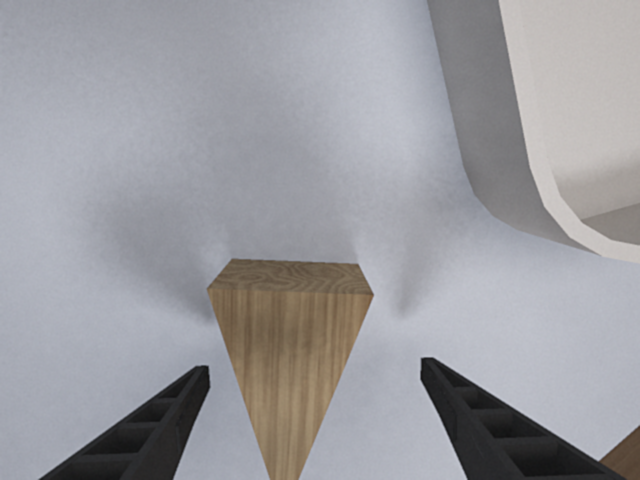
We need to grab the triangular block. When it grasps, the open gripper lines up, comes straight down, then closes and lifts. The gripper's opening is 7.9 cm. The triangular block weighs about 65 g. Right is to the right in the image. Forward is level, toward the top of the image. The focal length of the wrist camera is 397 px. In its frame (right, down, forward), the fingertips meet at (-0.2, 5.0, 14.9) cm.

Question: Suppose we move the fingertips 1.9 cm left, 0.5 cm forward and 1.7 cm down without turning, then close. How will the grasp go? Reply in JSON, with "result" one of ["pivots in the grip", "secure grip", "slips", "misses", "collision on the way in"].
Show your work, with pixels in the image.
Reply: Open fingertips: (171, 343) and (363, 336)
Their height above the table: 1.7 cm
Way in: clear.
The fingers overlap it by 2.7 cm from their tips.
Width at the pads: 3.9 cm
Once gripped, the pads press on it about 20° from head-on.
Weight: about 65 g
Center of mass: (290, 345), 0.0 cm horizontally from the middle of where it's gripped
The pads can hold that.
Answer: {"result": "secure grip"}

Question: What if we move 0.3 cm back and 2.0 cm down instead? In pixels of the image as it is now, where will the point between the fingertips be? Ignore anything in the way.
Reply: (314, 356)

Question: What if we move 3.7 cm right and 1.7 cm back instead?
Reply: (412, 412)

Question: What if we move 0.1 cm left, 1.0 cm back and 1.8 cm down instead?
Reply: (311, 372)

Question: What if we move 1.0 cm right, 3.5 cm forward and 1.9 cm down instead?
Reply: (339, 269)

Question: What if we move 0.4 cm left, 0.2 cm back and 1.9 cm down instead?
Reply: (305, 354)
